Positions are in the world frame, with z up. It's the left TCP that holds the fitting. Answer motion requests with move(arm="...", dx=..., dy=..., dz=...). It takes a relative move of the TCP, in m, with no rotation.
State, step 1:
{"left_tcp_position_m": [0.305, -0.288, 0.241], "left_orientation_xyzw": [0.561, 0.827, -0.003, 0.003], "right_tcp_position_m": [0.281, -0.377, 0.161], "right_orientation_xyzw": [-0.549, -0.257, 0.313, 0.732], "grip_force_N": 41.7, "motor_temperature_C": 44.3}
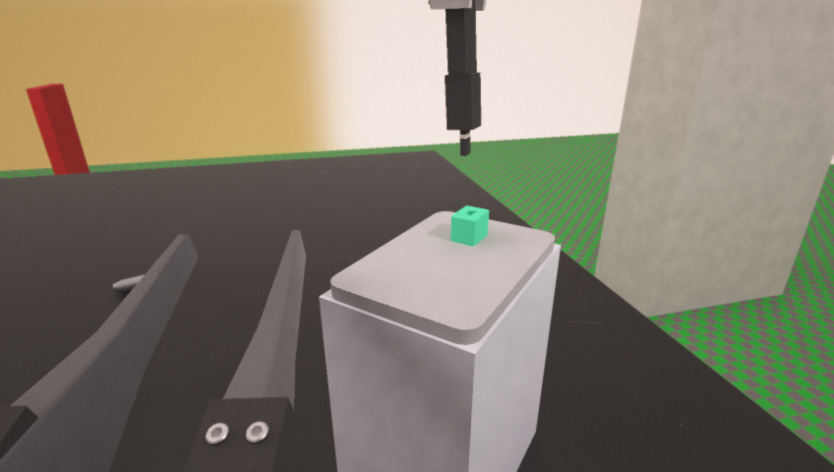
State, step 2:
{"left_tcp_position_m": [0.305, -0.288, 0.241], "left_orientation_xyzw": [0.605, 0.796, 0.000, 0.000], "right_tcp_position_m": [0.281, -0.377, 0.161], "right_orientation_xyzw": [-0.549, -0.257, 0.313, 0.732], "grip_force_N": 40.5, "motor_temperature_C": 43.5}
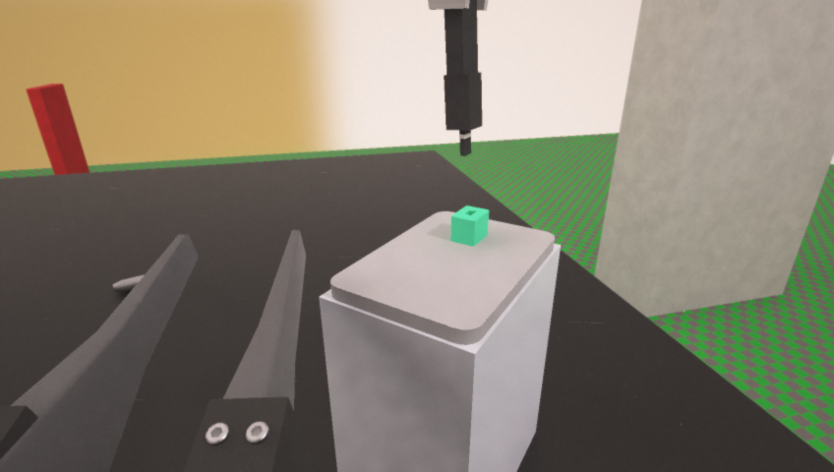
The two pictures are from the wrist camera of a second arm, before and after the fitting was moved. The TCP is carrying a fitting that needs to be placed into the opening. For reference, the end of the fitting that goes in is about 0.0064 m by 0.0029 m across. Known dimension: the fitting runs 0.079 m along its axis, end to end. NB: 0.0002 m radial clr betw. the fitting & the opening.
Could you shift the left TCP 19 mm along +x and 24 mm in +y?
move(arm="left", dx=0.019, dy=0.024, dz=0.000)
